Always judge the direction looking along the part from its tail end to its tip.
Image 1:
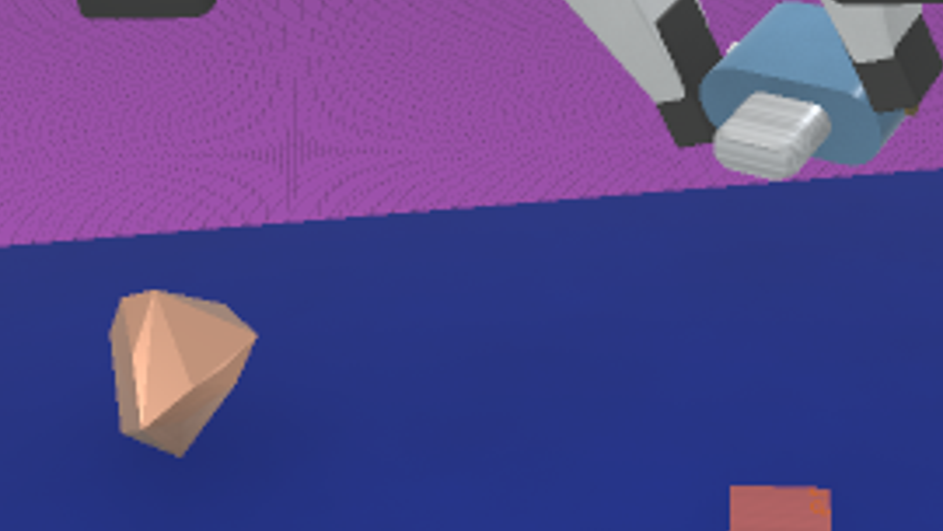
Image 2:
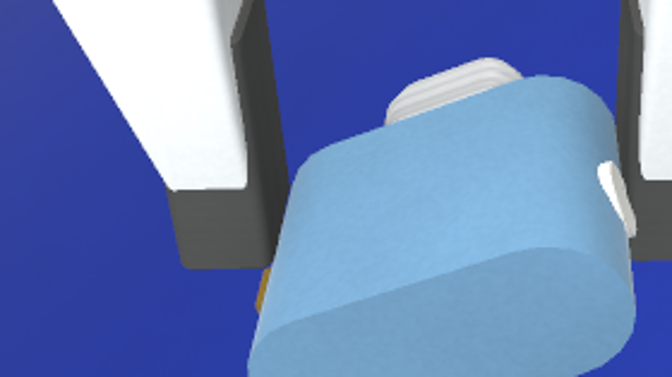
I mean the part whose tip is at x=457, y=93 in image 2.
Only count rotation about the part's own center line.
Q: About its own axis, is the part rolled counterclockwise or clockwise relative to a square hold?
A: counterclockwise
